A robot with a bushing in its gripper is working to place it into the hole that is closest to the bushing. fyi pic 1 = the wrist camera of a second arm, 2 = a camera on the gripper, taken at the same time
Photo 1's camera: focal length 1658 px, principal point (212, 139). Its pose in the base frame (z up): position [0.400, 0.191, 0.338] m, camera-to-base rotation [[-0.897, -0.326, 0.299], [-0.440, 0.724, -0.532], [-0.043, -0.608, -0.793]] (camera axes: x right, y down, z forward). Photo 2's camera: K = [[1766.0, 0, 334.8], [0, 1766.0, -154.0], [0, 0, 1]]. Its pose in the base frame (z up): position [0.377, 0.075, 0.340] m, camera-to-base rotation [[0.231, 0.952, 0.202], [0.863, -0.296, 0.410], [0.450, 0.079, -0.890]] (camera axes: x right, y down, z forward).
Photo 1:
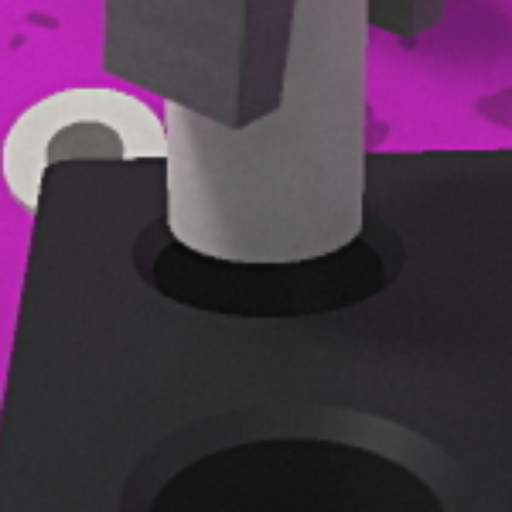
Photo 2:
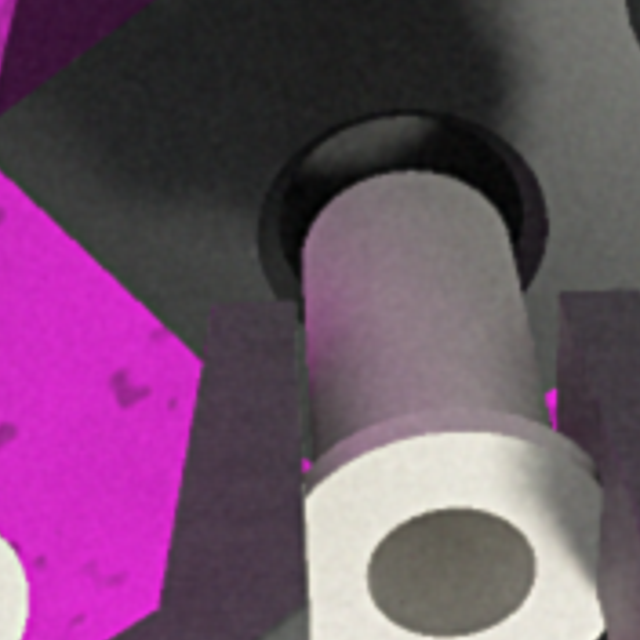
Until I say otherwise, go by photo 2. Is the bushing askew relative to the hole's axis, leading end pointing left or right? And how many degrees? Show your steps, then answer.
Leading end at (406, 260)
30 mm back along its center line: (451, 573)
If it were straight, that would be at (453, 573)
The difference has a component of 1.8 px left
At about 17.29 px/mm, that's 1.8 / 17.29 = 0.1 mm
Its tail end leans asin(0.1 / 30) = 0° that way
Final answer: 0°
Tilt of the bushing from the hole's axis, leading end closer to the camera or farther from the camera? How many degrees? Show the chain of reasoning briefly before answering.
If it were straight, the bushing would be seen about 36° from end-on
It's seen about 36° from end-on
Its tail end leans 36 - 36 = 0°
Final answer: 0°
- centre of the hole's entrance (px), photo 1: (268, 250)
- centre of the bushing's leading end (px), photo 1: (265, 218)
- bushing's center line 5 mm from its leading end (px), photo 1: (265, 161)
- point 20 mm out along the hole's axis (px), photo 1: (267, 13)
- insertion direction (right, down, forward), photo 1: [0.02, 0.92, 0.40]
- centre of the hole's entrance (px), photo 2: (403, 235)
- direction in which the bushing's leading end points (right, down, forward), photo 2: [-0.05, -0.39, 0.92]
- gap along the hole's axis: 2.8 mm
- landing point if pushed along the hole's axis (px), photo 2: (403, 237)
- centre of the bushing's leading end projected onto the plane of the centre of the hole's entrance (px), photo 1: (265, 249)
